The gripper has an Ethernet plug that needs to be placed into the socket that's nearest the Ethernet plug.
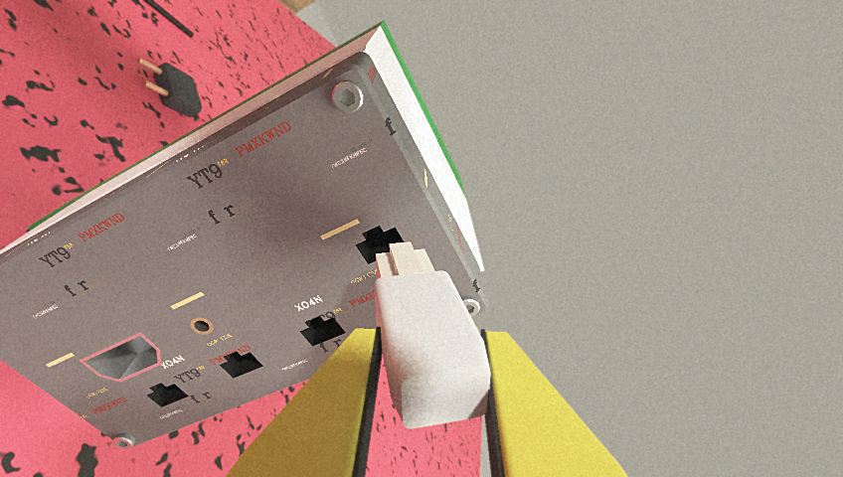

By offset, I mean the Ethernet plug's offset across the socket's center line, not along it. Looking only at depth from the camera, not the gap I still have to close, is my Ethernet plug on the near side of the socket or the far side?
It's on the near side.
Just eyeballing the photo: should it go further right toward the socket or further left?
It should go further left.
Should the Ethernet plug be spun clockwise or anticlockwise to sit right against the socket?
anticlockwise
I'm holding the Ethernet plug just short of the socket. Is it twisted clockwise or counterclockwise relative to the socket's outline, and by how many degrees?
Clockwise, 26.5 degrees.
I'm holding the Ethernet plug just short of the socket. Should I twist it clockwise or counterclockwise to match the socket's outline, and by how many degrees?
Counterclockwise, 26.5 degrees.
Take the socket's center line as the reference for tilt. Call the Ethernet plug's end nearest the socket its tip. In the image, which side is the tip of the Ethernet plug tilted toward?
Left
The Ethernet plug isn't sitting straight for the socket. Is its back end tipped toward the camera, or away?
Toward
